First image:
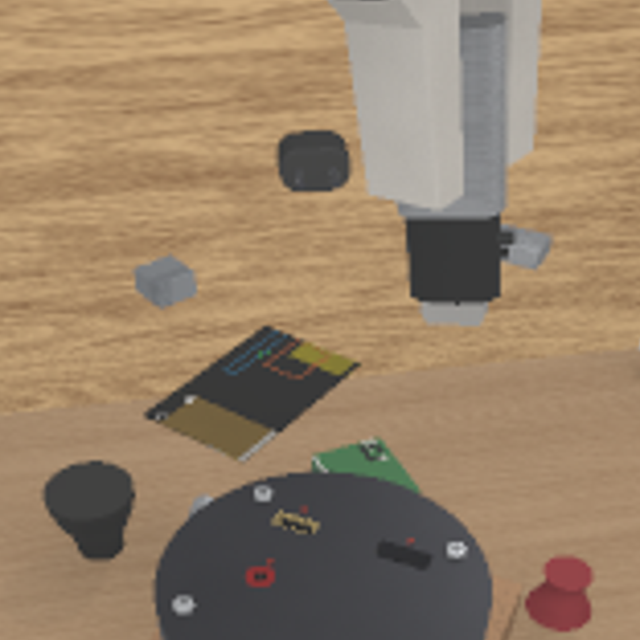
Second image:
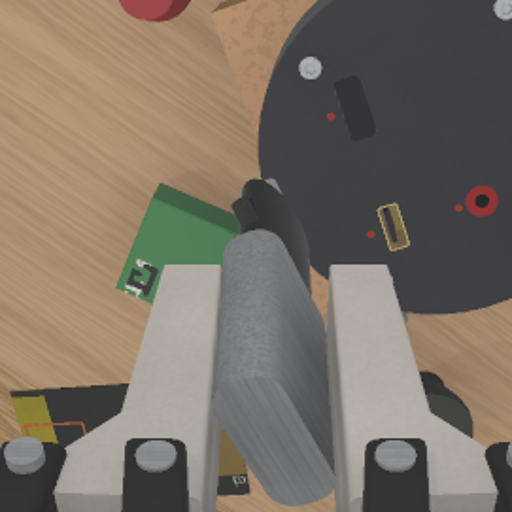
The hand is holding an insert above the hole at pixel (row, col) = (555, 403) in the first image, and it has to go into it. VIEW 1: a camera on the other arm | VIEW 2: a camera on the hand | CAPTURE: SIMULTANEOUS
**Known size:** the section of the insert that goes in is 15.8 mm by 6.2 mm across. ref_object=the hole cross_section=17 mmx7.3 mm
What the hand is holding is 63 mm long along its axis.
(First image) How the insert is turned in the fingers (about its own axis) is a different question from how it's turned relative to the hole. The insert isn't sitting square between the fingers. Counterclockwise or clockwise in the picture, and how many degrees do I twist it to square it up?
Clockwise, 24°
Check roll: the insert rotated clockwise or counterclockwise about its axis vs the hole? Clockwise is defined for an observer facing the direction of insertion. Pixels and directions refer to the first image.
counterclockwise
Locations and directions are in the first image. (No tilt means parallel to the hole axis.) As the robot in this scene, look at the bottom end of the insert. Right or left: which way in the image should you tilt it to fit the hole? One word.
left
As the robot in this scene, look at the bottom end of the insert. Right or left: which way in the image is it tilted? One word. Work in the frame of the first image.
right
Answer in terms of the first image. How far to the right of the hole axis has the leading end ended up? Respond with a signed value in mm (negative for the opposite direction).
6.6
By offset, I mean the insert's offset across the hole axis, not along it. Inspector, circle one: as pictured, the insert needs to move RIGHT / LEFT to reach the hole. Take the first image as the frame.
Left
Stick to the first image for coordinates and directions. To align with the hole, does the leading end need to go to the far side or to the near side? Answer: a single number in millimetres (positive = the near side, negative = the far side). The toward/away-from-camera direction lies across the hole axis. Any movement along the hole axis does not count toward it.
15.2
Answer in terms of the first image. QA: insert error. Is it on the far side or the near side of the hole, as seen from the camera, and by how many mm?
Far side, 15.2 mm
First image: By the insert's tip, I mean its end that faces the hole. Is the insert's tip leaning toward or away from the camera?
It's leaning toward the camera.
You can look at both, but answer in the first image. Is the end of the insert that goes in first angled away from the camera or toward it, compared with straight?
toward
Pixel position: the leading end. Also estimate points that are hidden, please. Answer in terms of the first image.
[455, 319]
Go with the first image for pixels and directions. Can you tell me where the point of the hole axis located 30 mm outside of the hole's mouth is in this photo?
[411, 474]
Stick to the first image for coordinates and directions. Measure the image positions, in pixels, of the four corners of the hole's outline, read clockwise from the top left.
[380, 539], [434, 555], [426, 571], [371, 554]
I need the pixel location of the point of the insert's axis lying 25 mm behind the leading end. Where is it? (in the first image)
[451, 217]
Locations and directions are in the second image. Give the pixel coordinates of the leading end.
[275, 211]
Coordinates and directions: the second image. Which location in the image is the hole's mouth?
[354, 108]
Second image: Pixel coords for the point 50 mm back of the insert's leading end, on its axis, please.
[275, 382]
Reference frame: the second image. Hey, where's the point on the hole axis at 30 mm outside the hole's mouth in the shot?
[357, 141]
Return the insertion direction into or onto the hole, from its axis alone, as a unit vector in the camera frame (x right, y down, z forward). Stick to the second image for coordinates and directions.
[0.06, -0.41, 0.91]
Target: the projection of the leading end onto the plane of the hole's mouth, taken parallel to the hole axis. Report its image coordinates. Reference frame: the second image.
[291, 119]
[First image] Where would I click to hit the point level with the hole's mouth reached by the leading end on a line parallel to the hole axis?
[429, 523]
